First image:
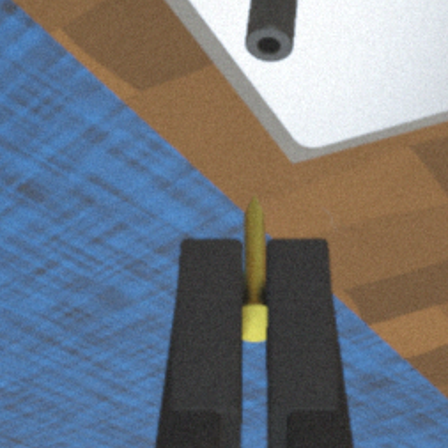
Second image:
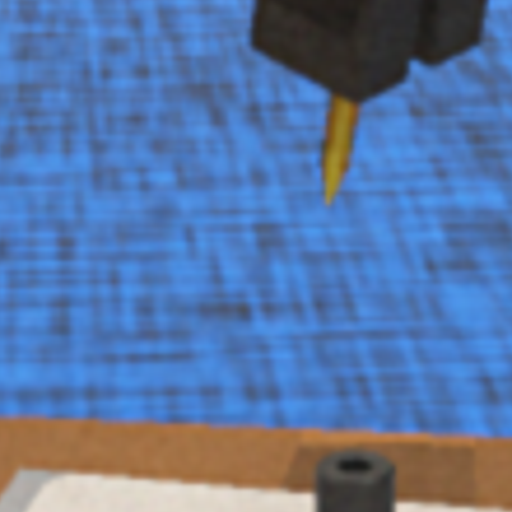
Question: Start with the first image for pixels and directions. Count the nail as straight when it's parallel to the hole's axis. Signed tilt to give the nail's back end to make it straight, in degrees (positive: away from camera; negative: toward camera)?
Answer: +15°
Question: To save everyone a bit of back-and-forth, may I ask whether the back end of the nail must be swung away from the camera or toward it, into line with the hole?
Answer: Away
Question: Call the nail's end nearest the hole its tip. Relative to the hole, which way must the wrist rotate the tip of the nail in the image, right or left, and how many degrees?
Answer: Right, 4 degrees
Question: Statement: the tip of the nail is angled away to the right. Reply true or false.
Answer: false
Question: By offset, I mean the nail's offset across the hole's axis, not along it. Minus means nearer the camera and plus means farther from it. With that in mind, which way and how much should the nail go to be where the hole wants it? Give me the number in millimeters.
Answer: -4.0 mm
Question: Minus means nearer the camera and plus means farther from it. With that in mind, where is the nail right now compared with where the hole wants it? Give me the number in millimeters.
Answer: +4.0 mm
